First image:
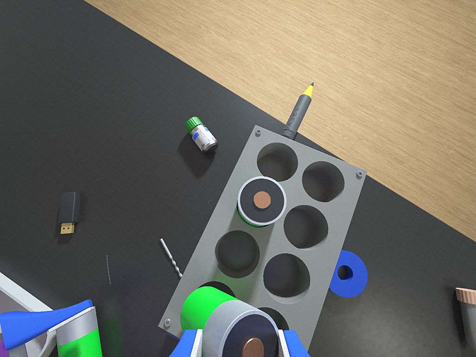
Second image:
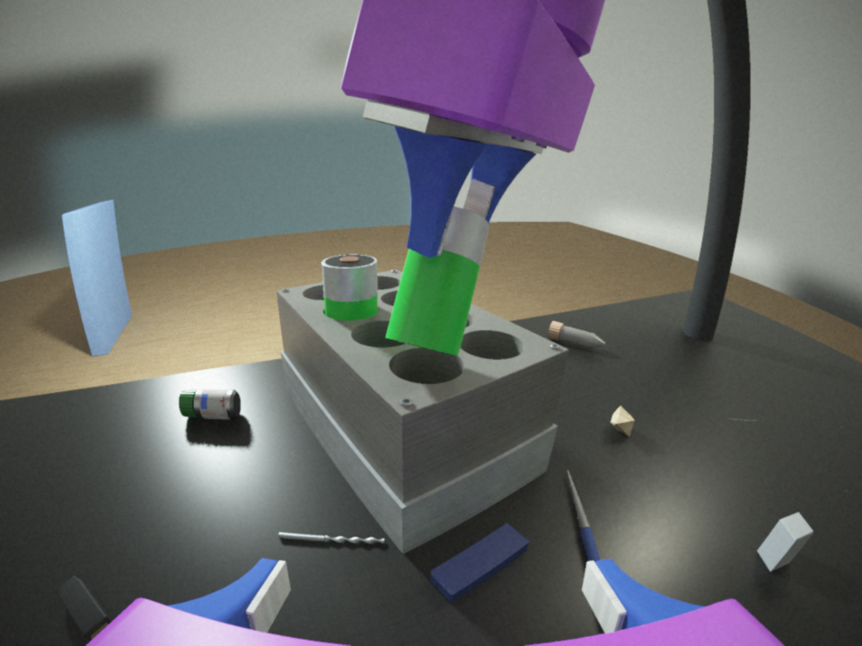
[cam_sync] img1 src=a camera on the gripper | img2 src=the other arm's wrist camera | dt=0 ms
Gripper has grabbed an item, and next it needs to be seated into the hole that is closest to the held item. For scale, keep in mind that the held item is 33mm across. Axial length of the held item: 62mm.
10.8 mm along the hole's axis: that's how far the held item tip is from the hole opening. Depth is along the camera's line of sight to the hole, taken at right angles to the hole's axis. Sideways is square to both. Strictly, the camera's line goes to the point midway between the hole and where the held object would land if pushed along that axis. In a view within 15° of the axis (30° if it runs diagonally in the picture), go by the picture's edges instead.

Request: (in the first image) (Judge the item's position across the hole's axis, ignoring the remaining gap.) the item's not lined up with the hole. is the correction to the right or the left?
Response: to the right

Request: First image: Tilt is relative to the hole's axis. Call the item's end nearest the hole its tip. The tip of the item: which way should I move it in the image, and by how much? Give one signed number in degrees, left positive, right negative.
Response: -26.2°

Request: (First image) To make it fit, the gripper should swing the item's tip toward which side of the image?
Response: Right

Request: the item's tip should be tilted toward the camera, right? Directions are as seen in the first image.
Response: yes

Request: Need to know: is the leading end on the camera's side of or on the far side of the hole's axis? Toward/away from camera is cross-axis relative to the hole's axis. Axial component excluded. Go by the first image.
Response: Far side

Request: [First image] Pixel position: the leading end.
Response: (204, 312)

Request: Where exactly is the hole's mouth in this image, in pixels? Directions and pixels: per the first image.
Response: (213, 307)

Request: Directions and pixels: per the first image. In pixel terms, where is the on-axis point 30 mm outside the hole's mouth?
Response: (207, 324)

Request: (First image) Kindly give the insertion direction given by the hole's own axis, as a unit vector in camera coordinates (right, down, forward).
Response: [0.01, 0.25, 0.97]

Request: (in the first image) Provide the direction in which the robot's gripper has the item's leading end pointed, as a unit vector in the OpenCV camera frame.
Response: [-0.48, 0.24, 0.85]

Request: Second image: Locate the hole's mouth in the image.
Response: (426, 364)

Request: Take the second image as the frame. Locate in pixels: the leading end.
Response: (421, 347)

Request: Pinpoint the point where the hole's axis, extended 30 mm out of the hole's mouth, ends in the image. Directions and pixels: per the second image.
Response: (428, 303)

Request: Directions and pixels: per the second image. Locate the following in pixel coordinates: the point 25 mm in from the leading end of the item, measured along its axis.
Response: (435, 293)

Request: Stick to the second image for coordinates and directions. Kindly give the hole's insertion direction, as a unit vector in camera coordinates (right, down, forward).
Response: [-0.03, 0.92, 0.39]

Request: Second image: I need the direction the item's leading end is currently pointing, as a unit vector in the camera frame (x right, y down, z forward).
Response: [-0.25, 0.97, -0.06]

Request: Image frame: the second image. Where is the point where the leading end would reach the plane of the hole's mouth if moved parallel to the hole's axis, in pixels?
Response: (421, 368)

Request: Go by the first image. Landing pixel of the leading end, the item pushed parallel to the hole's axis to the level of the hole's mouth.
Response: (206, 307)
